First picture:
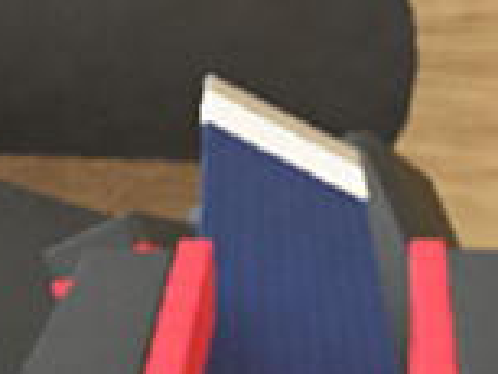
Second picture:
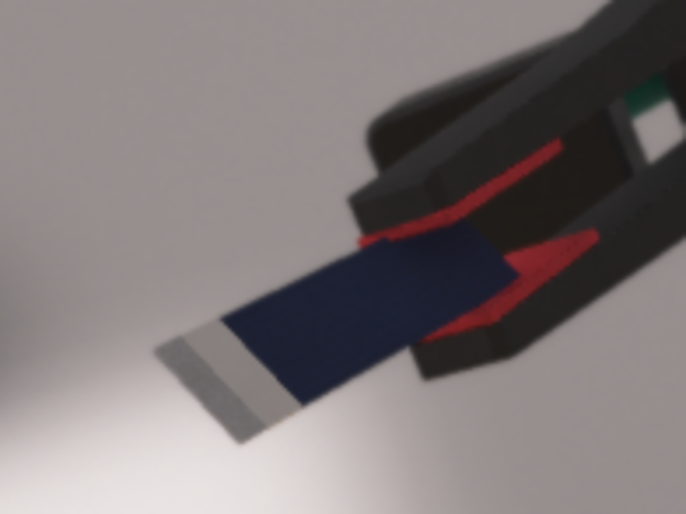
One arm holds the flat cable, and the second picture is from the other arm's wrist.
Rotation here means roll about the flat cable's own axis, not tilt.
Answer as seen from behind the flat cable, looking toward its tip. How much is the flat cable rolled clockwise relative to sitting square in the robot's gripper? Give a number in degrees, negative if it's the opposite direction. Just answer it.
30
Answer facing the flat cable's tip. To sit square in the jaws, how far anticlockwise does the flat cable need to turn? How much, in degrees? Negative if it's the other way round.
-30
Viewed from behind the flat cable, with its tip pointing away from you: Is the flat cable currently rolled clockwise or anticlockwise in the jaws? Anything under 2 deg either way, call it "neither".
Clockwise
